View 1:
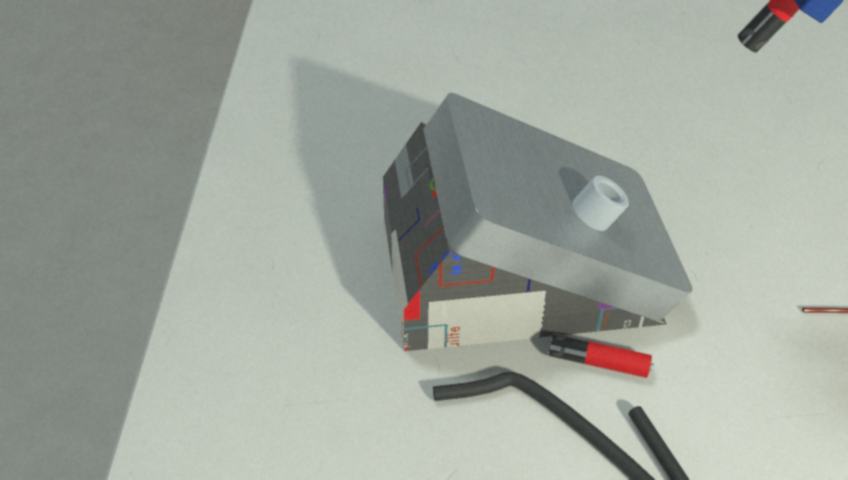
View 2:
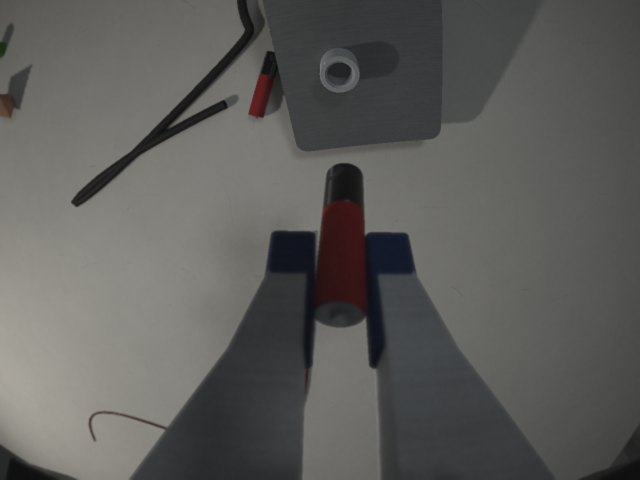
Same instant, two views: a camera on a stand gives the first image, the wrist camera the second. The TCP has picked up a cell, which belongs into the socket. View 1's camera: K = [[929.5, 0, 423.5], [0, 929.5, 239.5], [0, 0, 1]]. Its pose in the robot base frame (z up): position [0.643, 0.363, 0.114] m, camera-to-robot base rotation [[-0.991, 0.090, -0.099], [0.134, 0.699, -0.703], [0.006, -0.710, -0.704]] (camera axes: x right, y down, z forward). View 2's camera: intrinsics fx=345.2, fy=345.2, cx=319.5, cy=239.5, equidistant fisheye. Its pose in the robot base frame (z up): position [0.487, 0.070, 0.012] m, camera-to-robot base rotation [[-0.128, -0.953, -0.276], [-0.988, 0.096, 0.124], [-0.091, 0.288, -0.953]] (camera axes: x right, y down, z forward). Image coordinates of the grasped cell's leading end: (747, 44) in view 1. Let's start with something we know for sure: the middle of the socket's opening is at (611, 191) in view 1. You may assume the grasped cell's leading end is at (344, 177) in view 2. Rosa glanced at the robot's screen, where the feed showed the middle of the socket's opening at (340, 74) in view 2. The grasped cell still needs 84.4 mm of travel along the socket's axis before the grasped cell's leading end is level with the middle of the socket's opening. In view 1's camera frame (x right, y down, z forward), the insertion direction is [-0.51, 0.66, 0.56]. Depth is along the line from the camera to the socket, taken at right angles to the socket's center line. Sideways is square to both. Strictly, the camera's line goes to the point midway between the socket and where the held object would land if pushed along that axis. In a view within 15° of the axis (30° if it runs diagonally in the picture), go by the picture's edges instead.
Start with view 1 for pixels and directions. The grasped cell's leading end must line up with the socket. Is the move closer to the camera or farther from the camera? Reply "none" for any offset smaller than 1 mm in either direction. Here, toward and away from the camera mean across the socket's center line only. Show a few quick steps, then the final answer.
View 1: leading end at (747, 44), socket at (611, 191)
View 2: leading end at (344, 177), socket at (340, 74)
Let g be the gap along the axis, d the offset away from view 1's camera, and s the offset to the right in view 1
s ≈ 0.7 mm
In view 1 it looks 76.4 mm out along the axis: 0.91 g + 0.41 d = 76.4
In view 2 it looks -1.6 mm across the axis (right is positive): 0.78 d - 0.62 s = -1.6
Solving: g = 84.6 mm, d = -1.5 mm
So: farther
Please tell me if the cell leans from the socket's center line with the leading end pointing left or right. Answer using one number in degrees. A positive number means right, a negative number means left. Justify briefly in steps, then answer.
Leading end at (747, 44)
20 mm back along its center line: (785, 4)
If it were straight, that would be at (784, 2)
The difference has a component of 1.5 px right
At about 2.69 px/mm, that's 1.5 / 2.69 = 0.6 mm
Its rear end leans asin(0.6 / 20) = 2° that way, so its leading end points left
So: -2
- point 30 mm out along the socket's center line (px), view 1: (655, 142)
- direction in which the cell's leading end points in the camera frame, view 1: [-0.51, 0.62, 0.60]
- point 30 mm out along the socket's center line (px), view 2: (342, 99)
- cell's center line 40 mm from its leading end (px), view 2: (339, 298)
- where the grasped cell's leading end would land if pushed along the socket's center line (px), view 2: (336, 74)
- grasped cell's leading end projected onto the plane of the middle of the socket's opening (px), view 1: (611, 193)
